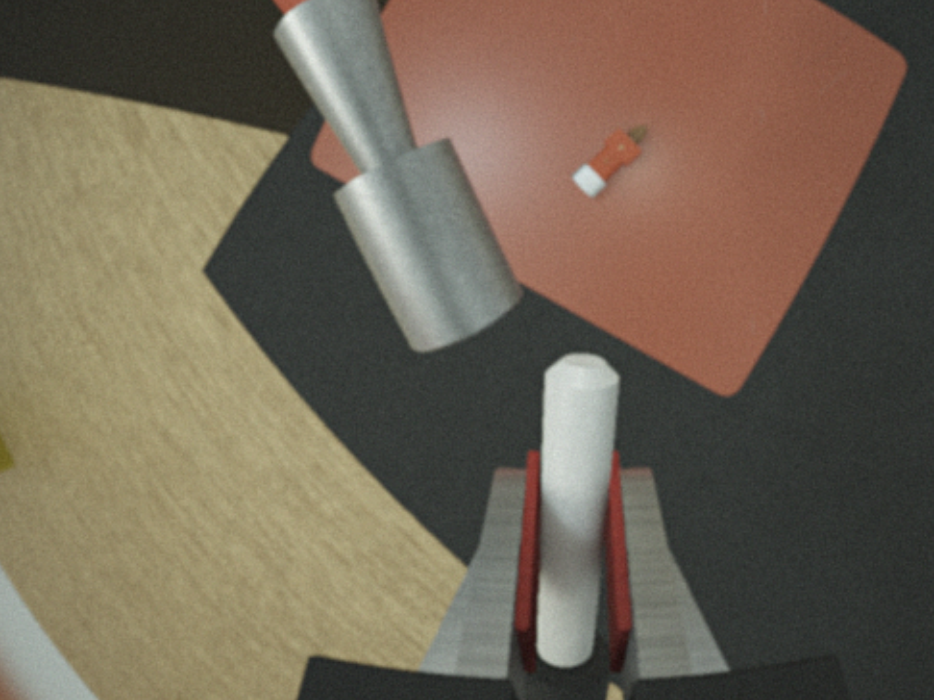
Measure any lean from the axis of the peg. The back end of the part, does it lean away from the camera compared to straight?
No
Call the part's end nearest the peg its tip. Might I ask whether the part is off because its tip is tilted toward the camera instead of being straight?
No
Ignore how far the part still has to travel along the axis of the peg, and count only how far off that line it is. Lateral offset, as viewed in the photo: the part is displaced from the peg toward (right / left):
Left
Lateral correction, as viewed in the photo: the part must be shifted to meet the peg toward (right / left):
Right
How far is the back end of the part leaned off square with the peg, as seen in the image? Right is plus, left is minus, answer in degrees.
-27°
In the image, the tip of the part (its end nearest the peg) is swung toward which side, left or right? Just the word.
right
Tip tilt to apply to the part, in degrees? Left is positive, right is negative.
+27°
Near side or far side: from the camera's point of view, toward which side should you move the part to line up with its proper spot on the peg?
Near side
